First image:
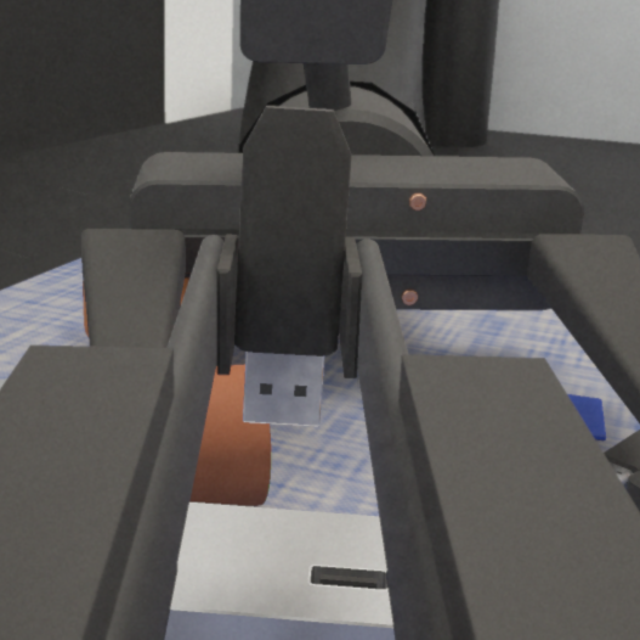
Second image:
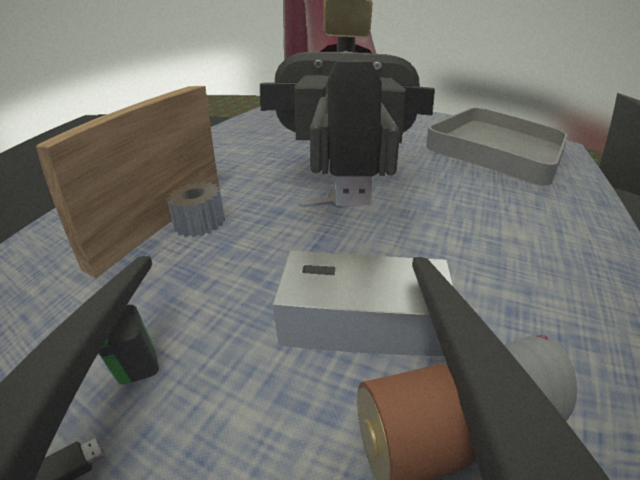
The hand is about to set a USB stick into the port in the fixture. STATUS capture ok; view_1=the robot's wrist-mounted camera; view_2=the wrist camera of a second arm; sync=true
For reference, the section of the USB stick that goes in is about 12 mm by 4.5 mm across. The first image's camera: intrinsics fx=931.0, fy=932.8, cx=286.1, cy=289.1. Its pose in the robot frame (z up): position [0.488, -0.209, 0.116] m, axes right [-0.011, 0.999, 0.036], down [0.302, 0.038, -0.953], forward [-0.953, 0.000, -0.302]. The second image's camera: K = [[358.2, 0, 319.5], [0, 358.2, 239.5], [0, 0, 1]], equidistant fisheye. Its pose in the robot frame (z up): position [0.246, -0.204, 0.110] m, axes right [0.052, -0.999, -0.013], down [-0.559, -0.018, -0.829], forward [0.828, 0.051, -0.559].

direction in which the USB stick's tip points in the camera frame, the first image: [-0.06, 0.97, 0.24]
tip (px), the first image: x=281, y=419
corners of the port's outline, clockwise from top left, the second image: x=303, y=264, x=335, y=266, x=334, y=275, x=301, y=273
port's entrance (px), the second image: x=318, y=270
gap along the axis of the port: 29.1 mm
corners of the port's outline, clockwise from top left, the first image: x=311, y=565, x=386, y=571, x=387, y=590, x=309, y=584
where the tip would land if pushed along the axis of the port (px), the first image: x=275, y=579
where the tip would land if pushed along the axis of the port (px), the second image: x=350, y=268
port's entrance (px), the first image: x=348, y=577
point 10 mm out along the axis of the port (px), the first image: x=352, y=525
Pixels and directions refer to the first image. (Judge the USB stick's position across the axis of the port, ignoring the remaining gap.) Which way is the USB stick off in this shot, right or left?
It's off to the left.
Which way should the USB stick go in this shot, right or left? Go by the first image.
It should go right.
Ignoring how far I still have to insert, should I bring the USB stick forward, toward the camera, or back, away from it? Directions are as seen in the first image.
I should bring it back.
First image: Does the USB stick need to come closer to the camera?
No.
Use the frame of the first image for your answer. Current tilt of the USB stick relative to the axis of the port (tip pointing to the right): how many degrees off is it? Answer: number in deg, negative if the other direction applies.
-1
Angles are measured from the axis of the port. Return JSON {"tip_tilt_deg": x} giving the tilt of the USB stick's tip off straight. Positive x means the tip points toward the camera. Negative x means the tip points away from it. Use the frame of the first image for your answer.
{"tip_tilt_deg": 4}
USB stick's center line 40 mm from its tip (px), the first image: x=296, y=163
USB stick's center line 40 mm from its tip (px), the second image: x=354, y=86
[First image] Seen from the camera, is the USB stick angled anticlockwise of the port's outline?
Yes
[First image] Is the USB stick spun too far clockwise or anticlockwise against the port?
anticlockwise
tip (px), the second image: x=353, y=202
